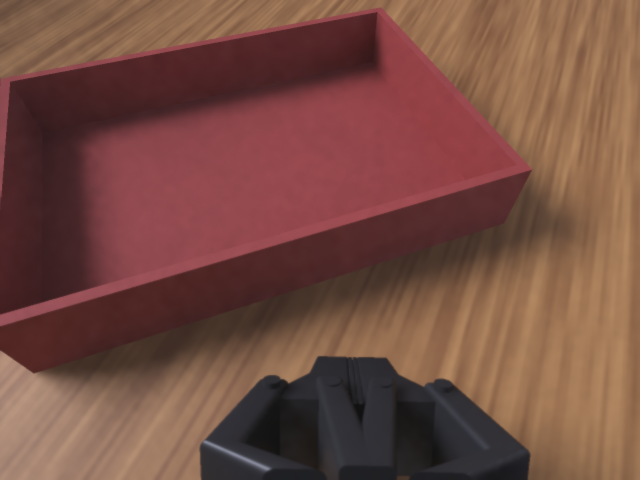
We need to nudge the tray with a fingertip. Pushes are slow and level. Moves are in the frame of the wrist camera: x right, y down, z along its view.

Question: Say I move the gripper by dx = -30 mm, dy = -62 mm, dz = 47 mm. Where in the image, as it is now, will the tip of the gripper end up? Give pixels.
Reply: (268, 196)

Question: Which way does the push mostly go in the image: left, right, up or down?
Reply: up

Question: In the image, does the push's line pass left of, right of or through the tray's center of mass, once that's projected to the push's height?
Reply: Through it

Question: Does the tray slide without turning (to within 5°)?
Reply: Yes.

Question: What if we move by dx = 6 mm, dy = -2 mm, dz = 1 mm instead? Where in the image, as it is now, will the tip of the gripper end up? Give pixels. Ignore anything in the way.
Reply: (372, 379)
